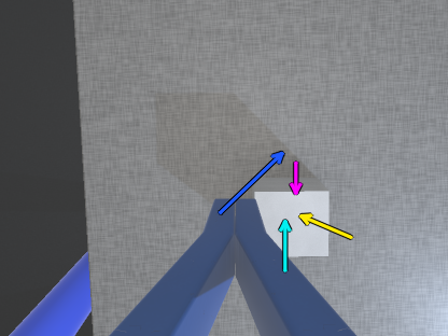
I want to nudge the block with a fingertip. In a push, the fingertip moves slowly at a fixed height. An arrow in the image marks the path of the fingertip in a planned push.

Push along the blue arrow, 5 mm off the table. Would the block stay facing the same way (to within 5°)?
No.
